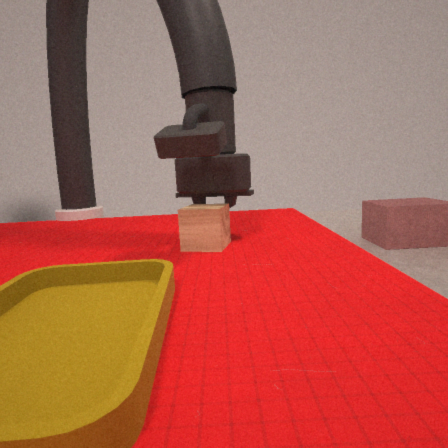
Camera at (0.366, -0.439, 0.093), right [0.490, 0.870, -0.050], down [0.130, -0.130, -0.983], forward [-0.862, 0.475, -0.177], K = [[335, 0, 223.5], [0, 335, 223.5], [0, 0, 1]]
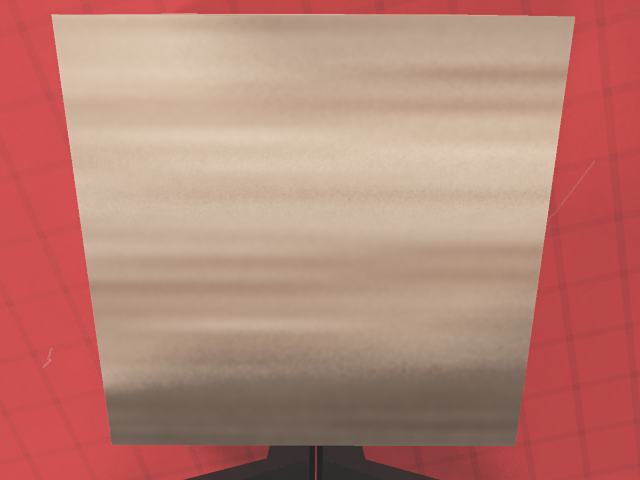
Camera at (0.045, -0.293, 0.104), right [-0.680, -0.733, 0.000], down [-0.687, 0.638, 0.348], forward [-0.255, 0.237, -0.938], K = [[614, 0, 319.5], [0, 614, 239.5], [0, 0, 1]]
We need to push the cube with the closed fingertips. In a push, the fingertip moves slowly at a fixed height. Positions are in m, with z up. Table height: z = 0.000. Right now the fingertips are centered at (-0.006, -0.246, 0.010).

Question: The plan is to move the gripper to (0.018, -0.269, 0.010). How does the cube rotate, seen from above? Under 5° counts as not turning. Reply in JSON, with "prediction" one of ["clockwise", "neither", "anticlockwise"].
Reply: {"prediction": "neither"}
